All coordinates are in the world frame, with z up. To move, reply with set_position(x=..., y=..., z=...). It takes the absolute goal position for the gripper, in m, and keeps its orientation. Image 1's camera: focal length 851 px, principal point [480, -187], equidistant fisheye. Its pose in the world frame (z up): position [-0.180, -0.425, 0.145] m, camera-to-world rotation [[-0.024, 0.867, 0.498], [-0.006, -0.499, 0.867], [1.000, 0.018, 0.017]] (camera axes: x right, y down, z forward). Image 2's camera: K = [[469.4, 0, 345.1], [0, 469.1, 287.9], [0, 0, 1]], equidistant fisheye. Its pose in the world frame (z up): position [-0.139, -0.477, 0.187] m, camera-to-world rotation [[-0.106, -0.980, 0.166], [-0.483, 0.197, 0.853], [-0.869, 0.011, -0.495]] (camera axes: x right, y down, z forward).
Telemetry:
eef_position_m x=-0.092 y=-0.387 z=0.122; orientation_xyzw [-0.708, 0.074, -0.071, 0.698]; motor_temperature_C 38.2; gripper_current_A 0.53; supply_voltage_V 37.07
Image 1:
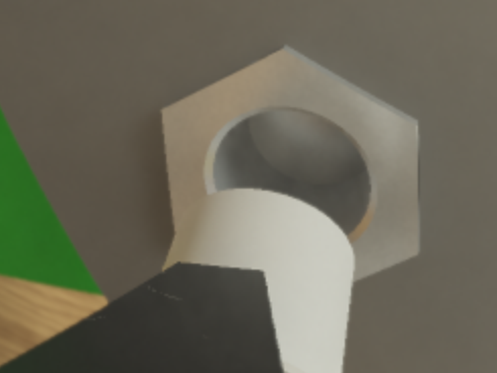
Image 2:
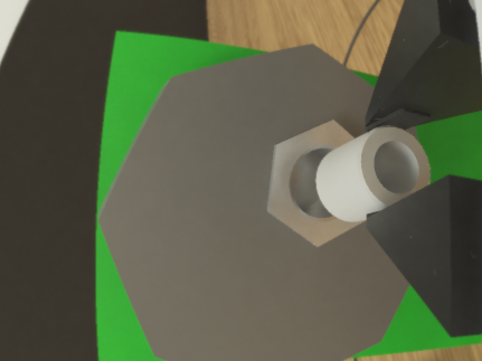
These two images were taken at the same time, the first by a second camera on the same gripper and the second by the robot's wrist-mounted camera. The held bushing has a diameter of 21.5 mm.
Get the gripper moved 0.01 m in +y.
set_position(x=-0.092, y=-0.377, z=0.122)
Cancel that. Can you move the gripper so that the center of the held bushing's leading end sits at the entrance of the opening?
set_position(x=-0.086, y=-0.373, z=0.122)
